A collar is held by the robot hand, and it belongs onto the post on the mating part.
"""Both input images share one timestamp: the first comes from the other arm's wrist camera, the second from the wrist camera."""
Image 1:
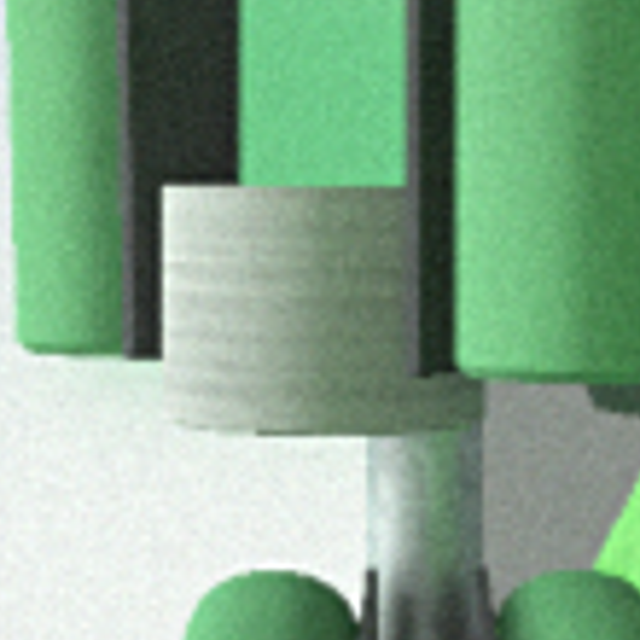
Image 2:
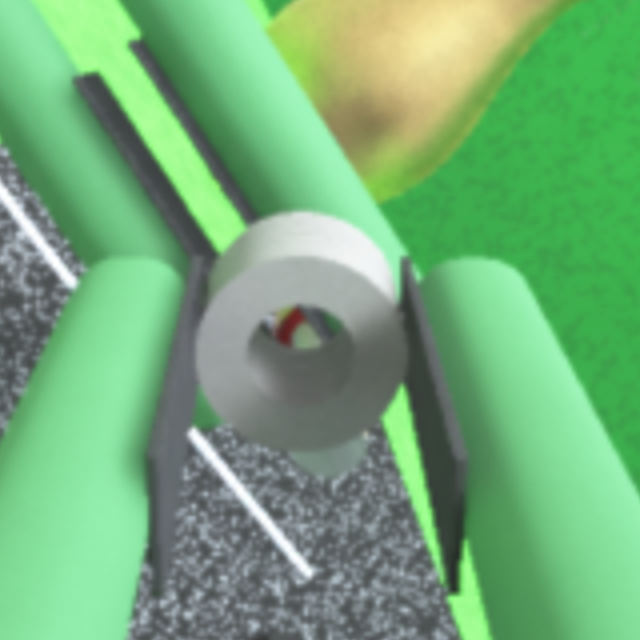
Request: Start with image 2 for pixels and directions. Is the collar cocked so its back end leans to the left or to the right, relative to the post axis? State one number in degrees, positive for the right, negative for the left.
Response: 0
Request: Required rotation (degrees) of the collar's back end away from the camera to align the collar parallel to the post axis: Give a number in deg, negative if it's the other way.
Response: 0
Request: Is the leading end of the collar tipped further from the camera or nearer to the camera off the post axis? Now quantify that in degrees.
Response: 0°
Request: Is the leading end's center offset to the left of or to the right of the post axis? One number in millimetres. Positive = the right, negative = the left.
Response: -2.1
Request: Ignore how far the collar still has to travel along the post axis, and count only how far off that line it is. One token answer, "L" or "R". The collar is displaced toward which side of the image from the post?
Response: L
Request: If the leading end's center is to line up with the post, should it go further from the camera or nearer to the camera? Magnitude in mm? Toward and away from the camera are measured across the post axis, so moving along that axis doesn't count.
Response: Further, 15.7 mm
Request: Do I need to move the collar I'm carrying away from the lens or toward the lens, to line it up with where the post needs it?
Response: I need to move it away from the lens.
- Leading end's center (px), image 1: (325, 418)
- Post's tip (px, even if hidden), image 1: (425, 397)
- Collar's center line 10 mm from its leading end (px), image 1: (326, 249)
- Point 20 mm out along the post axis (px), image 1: (426, 95)
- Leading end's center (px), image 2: (300, 302)
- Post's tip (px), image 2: (328, 443)
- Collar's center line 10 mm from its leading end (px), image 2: (301, 341)
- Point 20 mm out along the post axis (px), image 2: (335, 547)
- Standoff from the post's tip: 0.2 mm
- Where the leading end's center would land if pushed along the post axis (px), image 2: (300, 302)
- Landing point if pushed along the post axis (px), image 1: (325, 422)
